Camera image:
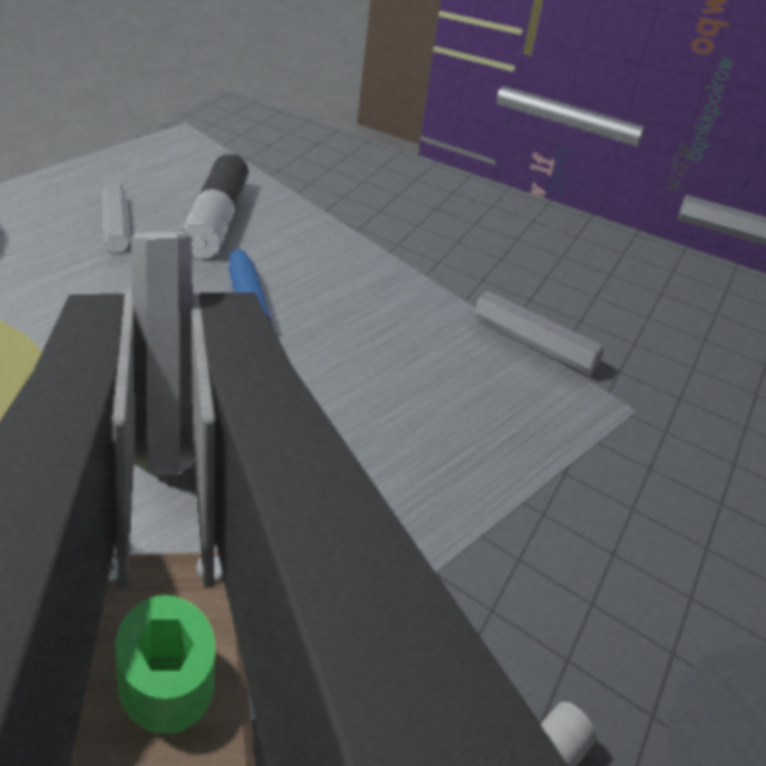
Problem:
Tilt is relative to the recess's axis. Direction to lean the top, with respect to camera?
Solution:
Toward the camera.
